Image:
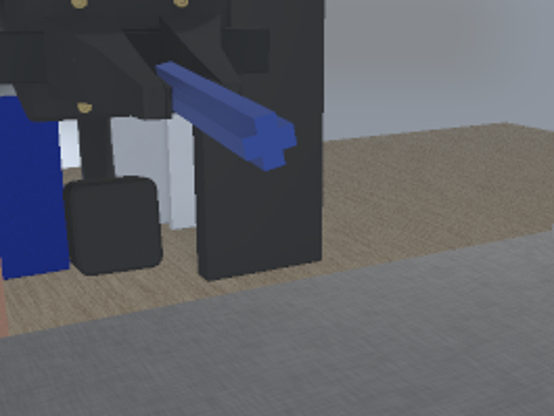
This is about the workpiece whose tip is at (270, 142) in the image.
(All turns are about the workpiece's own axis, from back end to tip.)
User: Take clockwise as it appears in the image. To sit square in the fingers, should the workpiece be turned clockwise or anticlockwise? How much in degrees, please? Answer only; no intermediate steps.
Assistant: 13° clockwise
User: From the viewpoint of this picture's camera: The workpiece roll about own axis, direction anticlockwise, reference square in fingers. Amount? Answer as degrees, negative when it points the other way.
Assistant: 13
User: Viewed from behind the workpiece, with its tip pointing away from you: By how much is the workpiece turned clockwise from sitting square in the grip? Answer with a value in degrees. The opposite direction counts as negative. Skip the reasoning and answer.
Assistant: 13
